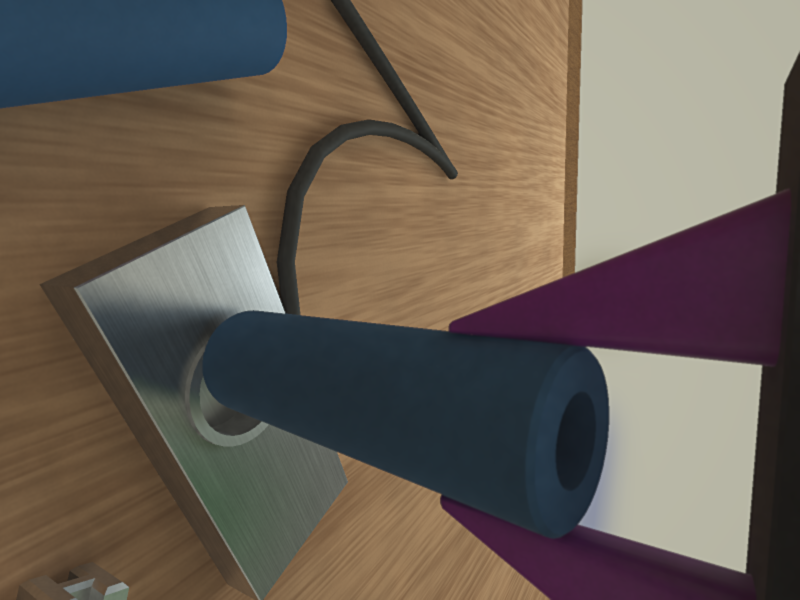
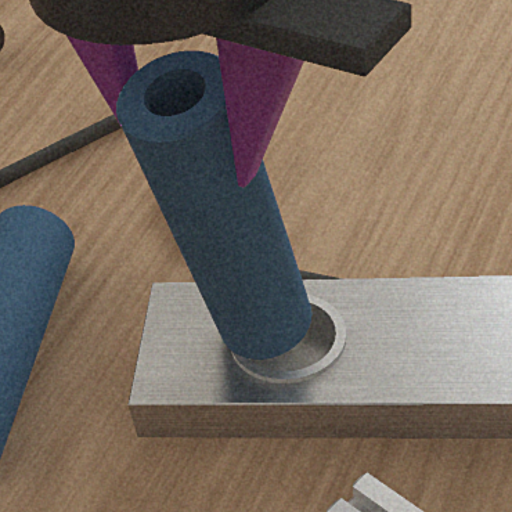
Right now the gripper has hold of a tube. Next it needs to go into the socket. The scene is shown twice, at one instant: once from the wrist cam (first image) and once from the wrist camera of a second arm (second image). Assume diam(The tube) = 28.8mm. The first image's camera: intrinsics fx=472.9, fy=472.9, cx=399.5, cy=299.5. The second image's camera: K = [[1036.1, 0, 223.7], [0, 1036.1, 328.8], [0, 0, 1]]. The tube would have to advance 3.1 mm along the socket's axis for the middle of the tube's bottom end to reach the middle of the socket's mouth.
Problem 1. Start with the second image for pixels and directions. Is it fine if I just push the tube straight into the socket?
No. Swing the tube's tail end 8° right and 9° away from the camera, pivoting on its tip. Shift the tube 0.6 cm right and 0.5 cm towards the camera. Then slide it straight in.
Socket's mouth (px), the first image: [243, 384]
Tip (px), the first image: [251, 360]
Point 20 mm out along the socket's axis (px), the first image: [294, 396]
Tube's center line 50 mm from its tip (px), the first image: [371, 389]
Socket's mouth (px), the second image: [287, 334]
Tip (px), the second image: [264, 318]
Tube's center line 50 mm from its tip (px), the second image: [223, 215]
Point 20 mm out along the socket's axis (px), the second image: [282, 287]
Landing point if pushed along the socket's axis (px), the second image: [265, 325]
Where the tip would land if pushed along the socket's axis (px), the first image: [244, 358]
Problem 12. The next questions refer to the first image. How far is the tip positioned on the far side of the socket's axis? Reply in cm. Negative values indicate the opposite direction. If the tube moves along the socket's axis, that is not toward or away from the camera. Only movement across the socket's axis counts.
-0.2
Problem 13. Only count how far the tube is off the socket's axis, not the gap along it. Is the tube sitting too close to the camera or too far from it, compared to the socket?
Too close
